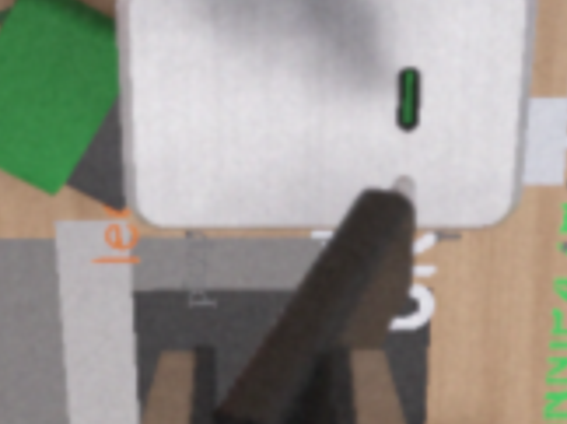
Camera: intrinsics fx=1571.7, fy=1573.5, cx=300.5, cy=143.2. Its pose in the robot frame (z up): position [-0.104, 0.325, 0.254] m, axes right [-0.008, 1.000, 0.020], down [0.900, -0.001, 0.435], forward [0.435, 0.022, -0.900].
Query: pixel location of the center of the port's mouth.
[408, 99]
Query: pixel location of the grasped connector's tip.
[405, 207]
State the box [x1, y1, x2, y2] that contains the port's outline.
[395, 66, 422, 132]
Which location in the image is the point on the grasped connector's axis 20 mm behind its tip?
[346, 306]
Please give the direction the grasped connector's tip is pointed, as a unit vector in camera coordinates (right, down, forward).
[0.34, -0.44, 0.83]
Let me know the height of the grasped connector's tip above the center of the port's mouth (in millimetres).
22
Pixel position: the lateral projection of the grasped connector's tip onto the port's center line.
[426, 186]
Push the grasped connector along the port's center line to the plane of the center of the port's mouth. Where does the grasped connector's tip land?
[390, 119]
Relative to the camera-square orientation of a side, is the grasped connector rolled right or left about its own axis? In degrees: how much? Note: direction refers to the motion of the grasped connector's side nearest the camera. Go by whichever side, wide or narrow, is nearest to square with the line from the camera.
24° left
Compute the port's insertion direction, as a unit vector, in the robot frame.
[0.00, 0.00, -1.00]
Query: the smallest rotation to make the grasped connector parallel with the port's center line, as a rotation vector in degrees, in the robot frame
[-21, -2, 0]
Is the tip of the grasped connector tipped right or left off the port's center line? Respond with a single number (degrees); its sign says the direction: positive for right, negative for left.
21
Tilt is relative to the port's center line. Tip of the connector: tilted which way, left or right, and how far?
21° to the right
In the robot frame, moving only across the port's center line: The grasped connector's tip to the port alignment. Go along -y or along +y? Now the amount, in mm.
2 mm +y
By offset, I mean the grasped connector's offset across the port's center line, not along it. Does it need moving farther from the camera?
No.
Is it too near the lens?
No
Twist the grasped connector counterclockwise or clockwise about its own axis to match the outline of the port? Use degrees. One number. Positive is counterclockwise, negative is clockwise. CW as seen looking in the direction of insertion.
0
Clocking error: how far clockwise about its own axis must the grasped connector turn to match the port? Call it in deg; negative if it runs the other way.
0
